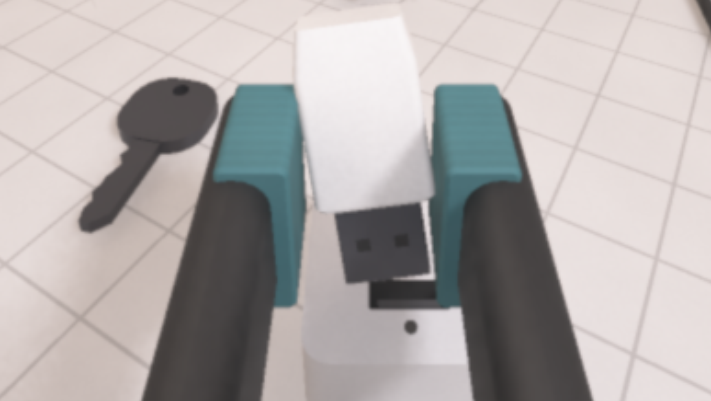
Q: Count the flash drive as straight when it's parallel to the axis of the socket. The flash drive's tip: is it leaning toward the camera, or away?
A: toward
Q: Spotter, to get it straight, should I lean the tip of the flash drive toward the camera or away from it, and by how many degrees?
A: Away from the camera, 17.6°
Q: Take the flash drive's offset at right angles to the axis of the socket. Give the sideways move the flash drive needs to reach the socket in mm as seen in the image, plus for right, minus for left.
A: +3.1 mm
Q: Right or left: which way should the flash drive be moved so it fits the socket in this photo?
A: right
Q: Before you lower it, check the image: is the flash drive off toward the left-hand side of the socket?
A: Yes
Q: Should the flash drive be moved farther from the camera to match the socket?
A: Yes
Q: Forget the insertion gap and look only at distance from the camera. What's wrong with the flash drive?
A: Too close to the camera.
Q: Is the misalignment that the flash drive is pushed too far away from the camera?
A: No
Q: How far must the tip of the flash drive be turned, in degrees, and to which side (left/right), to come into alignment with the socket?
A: 9.8 degrees, left
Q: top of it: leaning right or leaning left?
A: left
